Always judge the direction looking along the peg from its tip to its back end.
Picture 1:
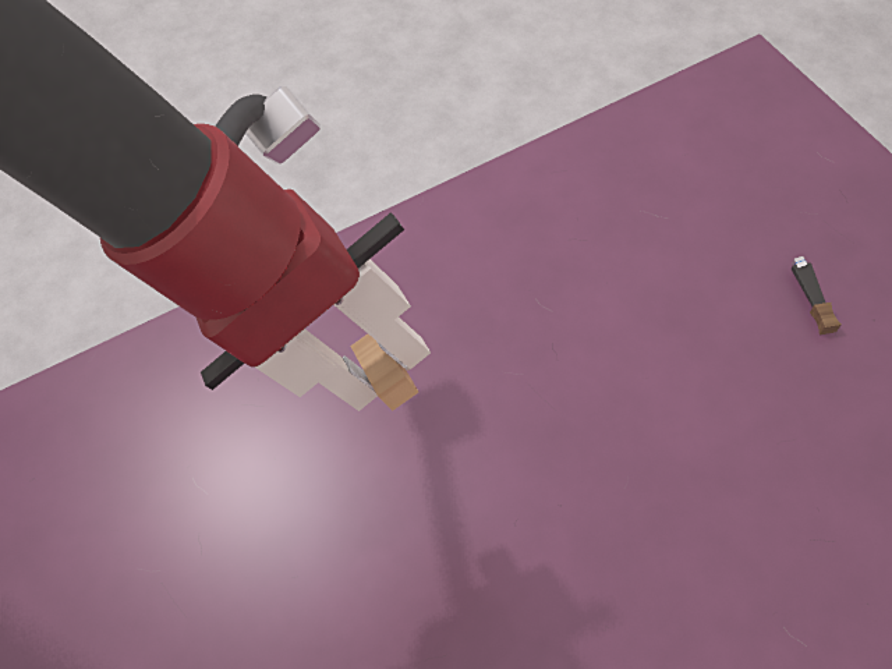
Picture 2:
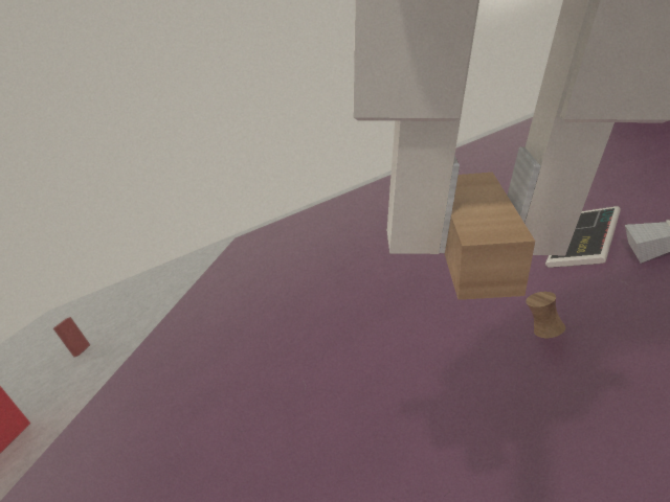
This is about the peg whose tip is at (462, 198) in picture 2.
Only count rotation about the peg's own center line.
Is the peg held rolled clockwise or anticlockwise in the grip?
clockwise

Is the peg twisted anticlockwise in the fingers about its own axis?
no
